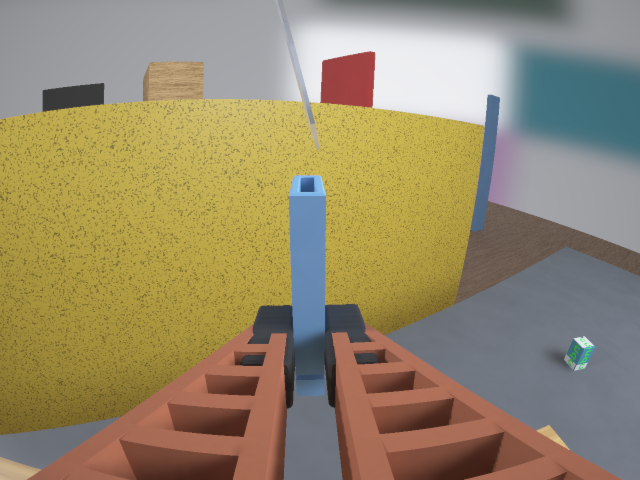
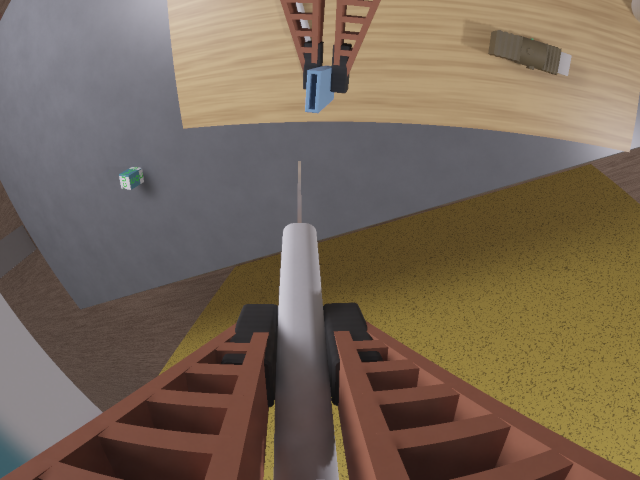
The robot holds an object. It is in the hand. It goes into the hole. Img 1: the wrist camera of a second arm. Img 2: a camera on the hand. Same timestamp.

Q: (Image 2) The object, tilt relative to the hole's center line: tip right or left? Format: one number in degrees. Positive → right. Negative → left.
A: -14.2
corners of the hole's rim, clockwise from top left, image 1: [300, 176], [313, 176], [315, 191], [298, 191]
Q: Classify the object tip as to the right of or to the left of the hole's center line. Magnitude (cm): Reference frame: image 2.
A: 0.63 cm left
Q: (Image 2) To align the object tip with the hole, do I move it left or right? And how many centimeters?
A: 0.63 cm right
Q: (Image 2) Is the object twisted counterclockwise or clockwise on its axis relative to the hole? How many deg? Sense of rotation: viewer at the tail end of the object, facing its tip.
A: 2.4° counterclockwise
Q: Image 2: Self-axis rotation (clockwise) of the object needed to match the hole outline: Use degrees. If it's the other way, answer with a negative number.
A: 2.4
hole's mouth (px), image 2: [312, 91]
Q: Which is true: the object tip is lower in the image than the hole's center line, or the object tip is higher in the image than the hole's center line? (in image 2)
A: lower
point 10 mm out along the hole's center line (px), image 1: [307, 133]
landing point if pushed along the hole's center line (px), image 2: [301, 167]
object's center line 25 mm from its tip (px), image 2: [299, 191]
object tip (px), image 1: [317, 149]
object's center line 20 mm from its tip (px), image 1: [301, 87]
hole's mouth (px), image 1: [307, 183]
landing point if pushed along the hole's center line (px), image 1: [317, 160]
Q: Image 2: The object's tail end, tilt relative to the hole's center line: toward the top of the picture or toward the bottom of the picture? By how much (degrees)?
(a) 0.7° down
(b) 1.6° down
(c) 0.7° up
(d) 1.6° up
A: b
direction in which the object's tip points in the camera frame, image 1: [0.24, 0.91, 0.33]
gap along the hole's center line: 0.38 cm
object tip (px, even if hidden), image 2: [299, 170]
